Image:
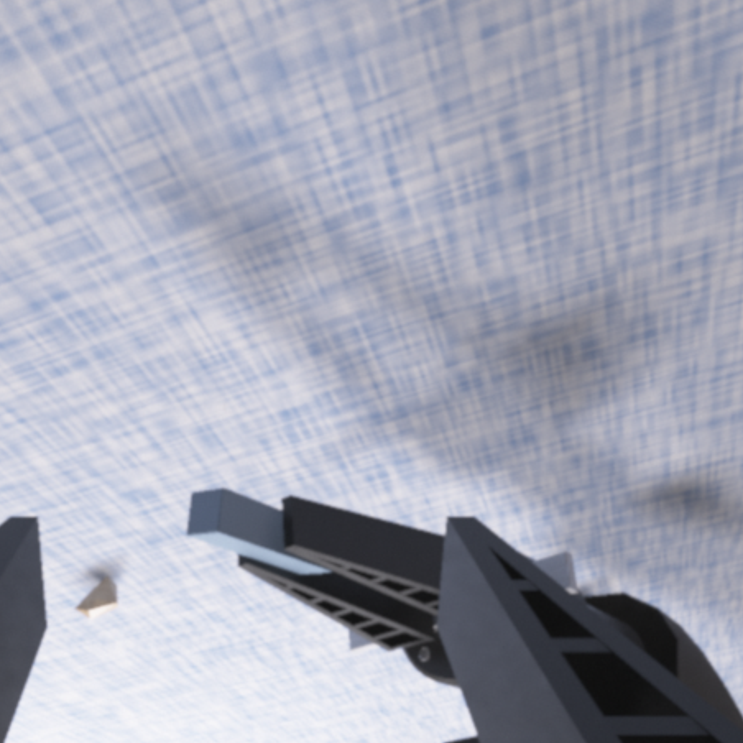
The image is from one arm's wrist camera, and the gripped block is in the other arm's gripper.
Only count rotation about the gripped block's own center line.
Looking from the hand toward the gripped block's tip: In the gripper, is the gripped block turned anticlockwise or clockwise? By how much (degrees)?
Anticlockwise, 13.3°
